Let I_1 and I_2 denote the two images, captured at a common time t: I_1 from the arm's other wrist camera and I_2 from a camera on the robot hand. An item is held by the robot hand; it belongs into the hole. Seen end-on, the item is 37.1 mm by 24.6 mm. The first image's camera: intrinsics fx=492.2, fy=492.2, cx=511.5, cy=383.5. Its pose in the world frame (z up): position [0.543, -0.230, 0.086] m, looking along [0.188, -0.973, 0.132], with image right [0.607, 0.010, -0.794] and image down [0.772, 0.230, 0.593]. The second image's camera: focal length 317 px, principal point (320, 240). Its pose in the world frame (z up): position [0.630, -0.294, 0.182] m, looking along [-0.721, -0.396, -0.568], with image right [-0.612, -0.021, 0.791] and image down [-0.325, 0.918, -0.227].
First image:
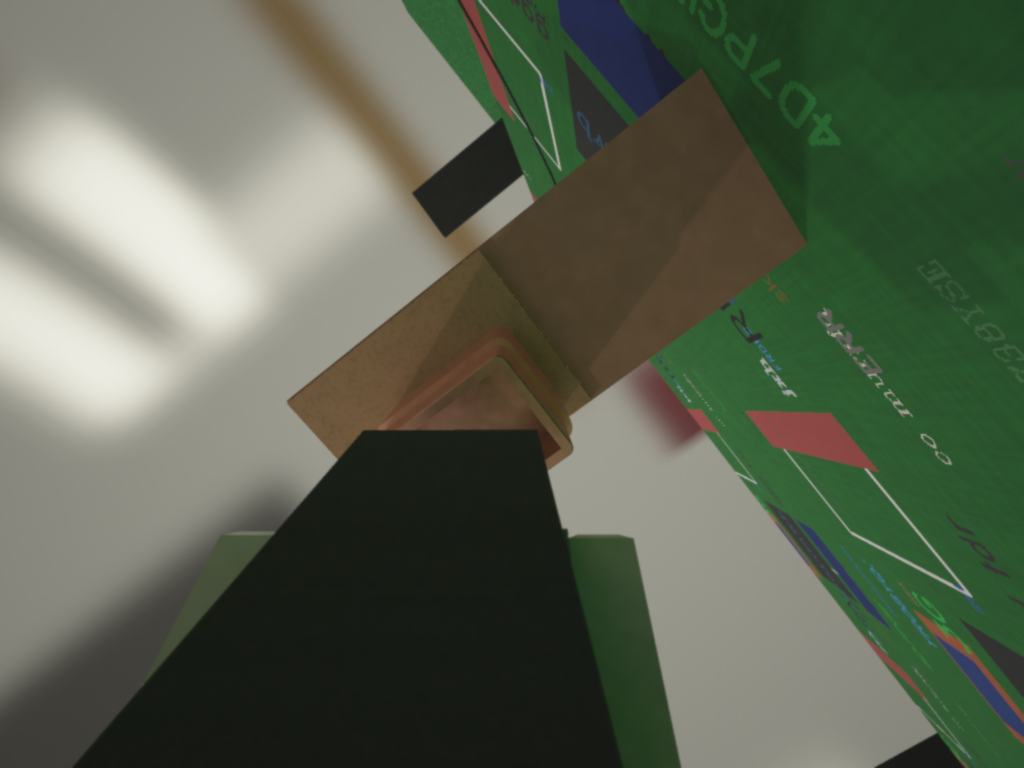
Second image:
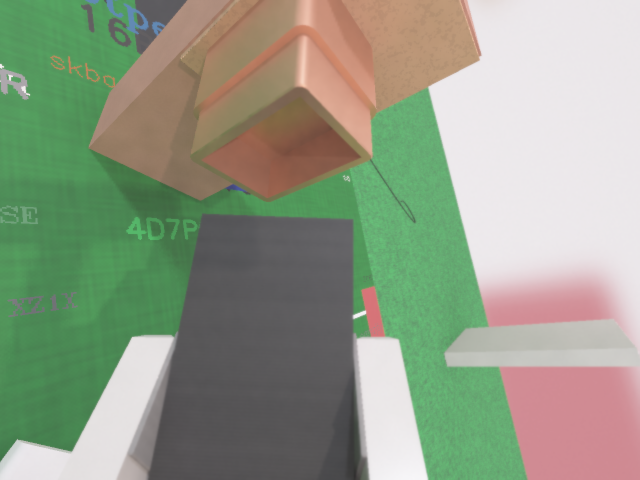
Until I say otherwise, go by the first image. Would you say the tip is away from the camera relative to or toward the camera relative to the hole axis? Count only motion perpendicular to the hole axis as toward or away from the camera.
toward
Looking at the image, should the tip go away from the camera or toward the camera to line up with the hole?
away
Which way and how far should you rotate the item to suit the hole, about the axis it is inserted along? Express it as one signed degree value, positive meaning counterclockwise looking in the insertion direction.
+38°
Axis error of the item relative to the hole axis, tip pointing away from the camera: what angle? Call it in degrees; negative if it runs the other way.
1
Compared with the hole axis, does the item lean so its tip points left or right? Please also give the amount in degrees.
left, 1 degree
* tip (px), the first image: (451, 483)
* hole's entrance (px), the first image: (470, 453)
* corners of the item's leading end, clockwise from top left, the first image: (363, 429), (537, 429), (535, 533), (369, 534)
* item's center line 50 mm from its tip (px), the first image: (414, 655)
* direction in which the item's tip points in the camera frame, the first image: [-0.03, -0.22, 0.98]
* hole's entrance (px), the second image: (280, 158)
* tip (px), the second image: (282, 236)
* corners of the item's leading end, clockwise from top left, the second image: (202, 213), (353, 219), (345, 253), (228, 249)
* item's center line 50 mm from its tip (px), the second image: (263, 445)
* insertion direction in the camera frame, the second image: [0.02, -0.92, 0.40]
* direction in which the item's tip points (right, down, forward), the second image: [0.04, -0.92, 0.38]
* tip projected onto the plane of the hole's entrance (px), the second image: (288, 163)
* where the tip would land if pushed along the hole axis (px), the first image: (461, 444)
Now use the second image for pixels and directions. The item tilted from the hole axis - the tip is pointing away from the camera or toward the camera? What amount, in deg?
toward, 1 degree
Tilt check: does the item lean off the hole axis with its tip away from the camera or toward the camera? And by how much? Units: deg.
toward, 1 degree
